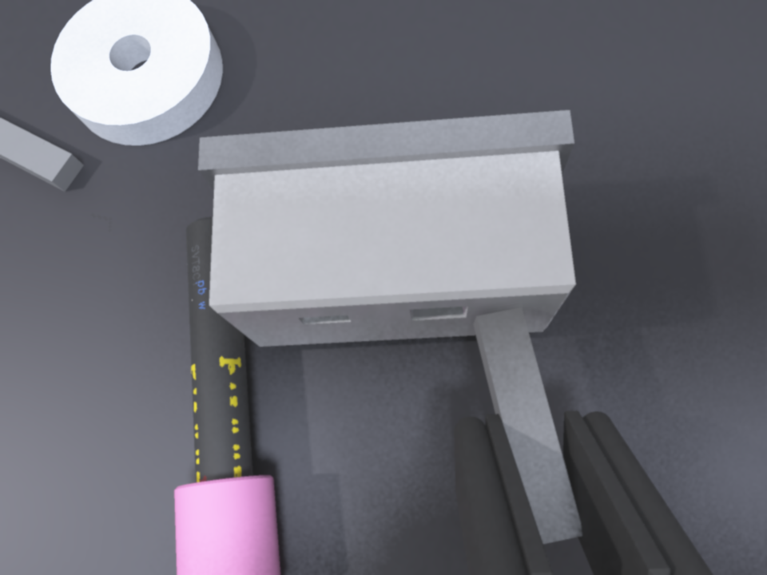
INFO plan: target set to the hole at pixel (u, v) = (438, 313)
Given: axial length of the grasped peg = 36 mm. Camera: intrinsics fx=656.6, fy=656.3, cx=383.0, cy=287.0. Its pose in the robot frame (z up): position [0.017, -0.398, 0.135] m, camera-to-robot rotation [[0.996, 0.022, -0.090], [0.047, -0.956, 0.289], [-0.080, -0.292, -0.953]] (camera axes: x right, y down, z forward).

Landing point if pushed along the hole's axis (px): [496, 311]
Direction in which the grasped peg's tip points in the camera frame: [-0.19, -0.93, 0.31]

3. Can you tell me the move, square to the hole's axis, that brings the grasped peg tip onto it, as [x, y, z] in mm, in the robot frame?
[-9.8, -0.8, 0.8]
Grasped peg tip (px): [496, 315]
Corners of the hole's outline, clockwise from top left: [412, 310], [465, 307], [463, 316], [413, 319]

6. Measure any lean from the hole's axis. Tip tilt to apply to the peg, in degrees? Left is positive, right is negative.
-9°

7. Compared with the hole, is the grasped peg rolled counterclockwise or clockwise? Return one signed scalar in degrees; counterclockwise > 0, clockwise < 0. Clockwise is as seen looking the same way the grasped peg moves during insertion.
-2

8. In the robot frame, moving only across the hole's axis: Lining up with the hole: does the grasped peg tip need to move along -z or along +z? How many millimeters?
0.8 mm +z
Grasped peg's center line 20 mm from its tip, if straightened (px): [507, 435]

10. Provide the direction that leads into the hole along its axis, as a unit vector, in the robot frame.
[-0.08, 1.00, 0.00]
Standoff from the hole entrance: 0.8 mm

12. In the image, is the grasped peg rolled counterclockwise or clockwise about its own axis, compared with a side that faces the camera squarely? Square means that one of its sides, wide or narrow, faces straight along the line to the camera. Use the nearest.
Clockwise
